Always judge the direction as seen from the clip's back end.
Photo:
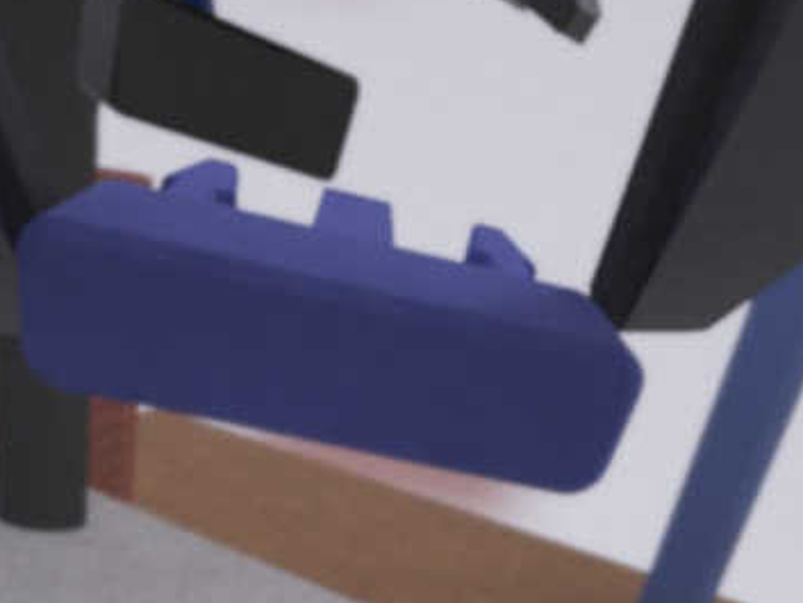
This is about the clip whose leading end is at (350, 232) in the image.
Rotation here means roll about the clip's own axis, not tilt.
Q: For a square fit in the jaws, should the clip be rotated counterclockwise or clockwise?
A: Counterclockwise
